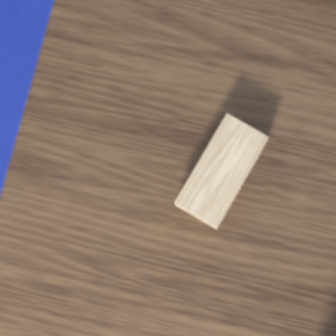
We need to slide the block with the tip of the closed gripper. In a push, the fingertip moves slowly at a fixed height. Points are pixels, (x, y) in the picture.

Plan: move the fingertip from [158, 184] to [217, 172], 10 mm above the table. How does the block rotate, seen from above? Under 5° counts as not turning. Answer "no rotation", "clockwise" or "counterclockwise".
counterclockwise
